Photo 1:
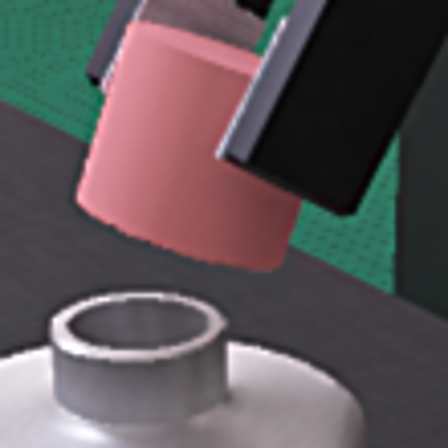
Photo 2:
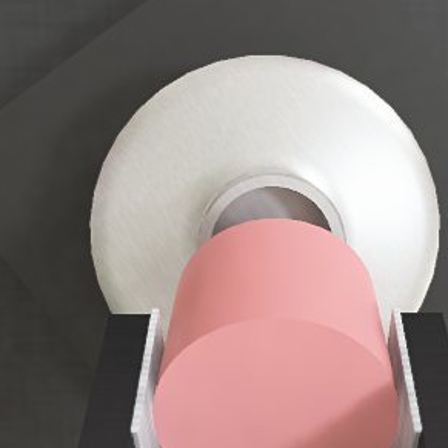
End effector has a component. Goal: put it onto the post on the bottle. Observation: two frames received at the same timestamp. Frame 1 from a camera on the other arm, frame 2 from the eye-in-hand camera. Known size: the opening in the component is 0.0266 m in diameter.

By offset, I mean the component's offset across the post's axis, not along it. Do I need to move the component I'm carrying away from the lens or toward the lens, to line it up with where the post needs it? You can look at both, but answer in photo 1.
I need to move it toward the lens.

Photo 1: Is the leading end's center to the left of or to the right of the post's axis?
Right

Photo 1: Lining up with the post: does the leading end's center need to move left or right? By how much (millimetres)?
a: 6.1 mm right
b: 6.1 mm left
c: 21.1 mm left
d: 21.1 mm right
b

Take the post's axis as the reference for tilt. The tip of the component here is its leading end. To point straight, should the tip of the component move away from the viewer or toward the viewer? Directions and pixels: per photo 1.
away

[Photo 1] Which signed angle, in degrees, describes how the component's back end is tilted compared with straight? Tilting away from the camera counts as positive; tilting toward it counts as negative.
+7.1°

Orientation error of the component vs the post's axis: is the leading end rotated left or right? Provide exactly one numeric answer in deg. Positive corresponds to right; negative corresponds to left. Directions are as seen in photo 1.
-19.0

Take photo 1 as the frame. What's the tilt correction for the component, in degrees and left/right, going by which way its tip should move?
19.0° right

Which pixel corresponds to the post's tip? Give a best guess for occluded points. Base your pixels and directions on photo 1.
[138, 323]

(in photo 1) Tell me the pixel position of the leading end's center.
[179, 231]

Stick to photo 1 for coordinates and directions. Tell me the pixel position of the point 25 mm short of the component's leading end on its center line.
[235, 58]

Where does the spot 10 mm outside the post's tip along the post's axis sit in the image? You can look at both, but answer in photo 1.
[136, 256]

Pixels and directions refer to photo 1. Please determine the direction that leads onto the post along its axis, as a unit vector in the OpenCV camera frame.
[0.00, 0.89, 0.46]

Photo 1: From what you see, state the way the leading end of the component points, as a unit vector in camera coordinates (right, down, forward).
[-0.32, 0.89, 0.32]

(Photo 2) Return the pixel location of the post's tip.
[272, 248]

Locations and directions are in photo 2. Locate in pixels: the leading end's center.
[275, 306]

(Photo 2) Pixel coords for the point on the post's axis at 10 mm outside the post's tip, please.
[276, 258]

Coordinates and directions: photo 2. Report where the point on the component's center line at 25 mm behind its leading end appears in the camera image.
[275, 419]

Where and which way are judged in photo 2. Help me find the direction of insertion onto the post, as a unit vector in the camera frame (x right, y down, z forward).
[-0.05, -0.16, 0.99]

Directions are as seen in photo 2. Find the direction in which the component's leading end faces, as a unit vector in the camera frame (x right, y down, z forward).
[0.01, -0.49, 0.87]

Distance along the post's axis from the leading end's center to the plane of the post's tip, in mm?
12.4 mm

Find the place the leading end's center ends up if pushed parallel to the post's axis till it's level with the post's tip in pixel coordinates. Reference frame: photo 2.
[270, 288]

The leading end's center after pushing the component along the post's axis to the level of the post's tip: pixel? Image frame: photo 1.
[181, 314]

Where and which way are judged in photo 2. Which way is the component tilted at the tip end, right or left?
Right

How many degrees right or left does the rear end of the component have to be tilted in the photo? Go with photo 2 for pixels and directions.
3.3° right.

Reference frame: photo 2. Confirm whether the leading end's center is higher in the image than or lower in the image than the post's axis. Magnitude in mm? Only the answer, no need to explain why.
Lower, 6.9 mm

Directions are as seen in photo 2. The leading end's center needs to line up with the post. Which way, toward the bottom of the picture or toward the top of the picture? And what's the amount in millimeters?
Up, 6.9 mm
